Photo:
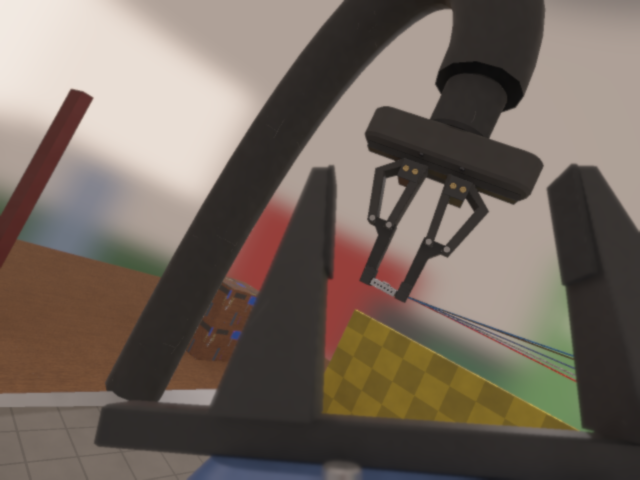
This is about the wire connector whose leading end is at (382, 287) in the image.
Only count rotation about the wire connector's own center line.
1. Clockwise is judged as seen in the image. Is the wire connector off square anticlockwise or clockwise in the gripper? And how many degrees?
clockwise, 3 degrees

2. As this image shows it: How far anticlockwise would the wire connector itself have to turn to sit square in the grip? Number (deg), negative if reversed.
3
